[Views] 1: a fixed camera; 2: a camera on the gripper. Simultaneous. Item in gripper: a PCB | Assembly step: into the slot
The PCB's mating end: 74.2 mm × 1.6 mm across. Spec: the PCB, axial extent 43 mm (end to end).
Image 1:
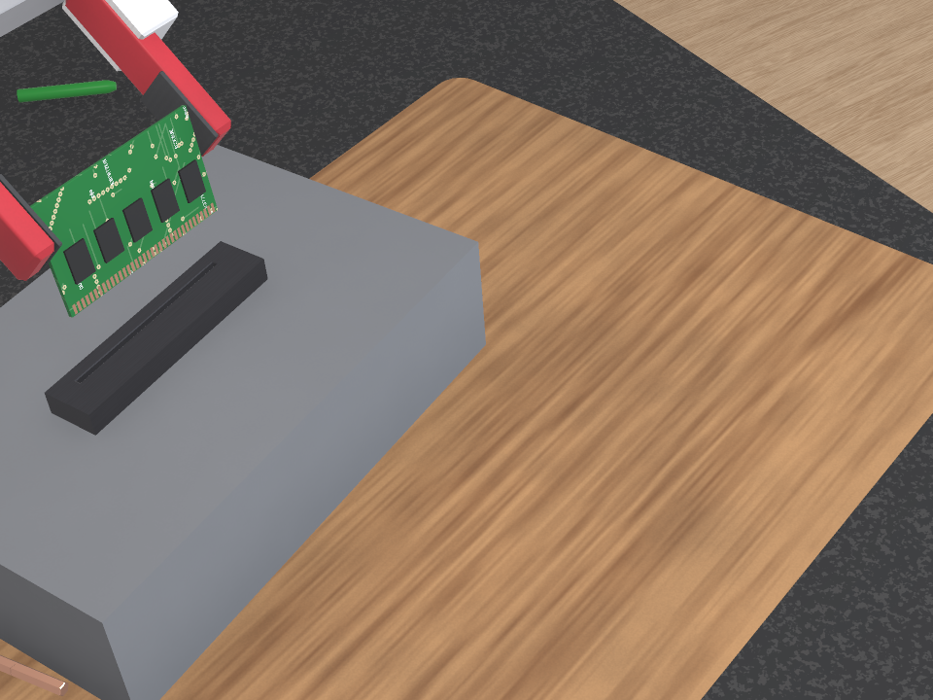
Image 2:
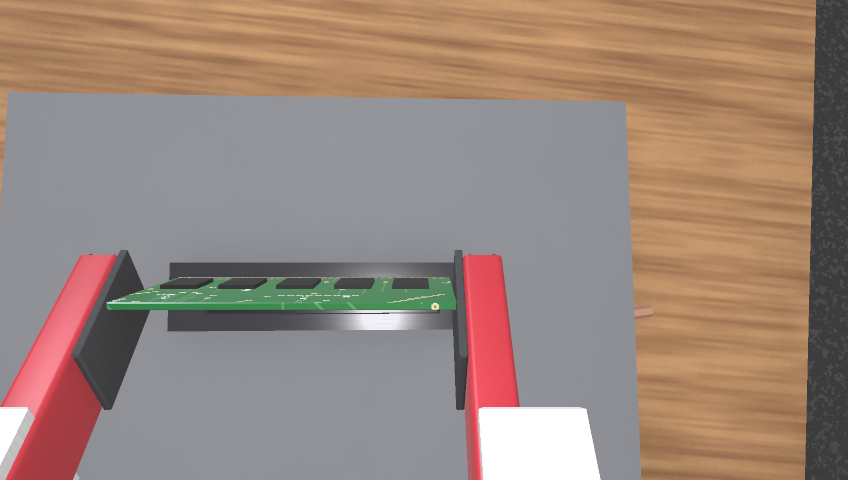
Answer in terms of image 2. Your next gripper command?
Swing the PCB's rear end 4° to the right and 11° toward the top of the picture, pivoting on its leading end. Shift the PCB 8 mm toward the bottom of the picture. Then slide it straight in.
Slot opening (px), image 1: (148, 319)
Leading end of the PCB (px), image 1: (146, 261)
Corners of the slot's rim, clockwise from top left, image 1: (77, 378), (210, 263), (214, 265), (82, 380)
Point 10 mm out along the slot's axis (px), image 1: (143, 299)
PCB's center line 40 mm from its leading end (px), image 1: (112, 161)
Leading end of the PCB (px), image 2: (314, 279)
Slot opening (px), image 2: (322, 309)
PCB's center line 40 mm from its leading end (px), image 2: (284, 304)
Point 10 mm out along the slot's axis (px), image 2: (320, 309)
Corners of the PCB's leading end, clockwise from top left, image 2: (185, 277), (443, 277), (443, 282), (185, 282)
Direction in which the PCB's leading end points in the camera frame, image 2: [0.00, -0.07, 1.00]
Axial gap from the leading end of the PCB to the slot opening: 32 mm
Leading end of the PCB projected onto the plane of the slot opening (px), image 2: (324, 285)
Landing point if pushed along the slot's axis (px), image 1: (164, 327)

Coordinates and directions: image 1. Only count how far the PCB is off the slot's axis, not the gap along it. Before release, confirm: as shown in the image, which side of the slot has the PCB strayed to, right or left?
Right

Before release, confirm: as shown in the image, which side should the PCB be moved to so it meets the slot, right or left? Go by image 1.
Left
